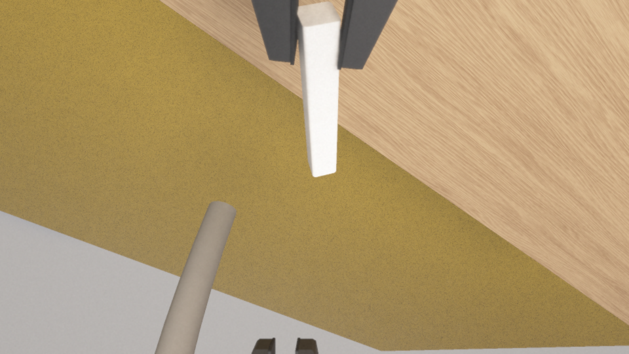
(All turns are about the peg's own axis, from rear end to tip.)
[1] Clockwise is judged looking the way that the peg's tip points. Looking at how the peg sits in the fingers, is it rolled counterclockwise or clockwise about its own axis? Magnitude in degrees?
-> Counterclockwise, 18°
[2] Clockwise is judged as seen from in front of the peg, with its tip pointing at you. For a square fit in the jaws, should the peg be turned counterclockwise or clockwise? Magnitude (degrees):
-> Counterclockwise, 18°
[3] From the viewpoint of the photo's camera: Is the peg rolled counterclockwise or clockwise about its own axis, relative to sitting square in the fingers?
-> Counterclockwise
